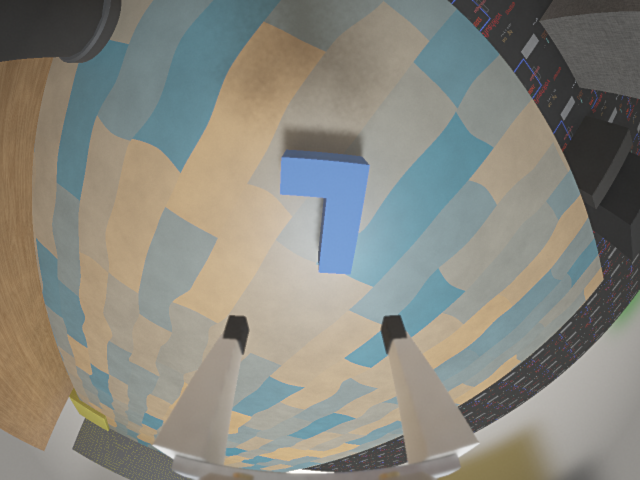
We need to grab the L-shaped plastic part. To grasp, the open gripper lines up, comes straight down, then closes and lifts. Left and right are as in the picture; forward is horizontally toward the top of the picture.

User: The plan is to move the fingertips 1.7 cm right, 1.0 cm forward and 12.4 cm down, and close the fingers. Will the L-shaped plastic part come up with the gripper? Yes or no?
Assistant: Yes
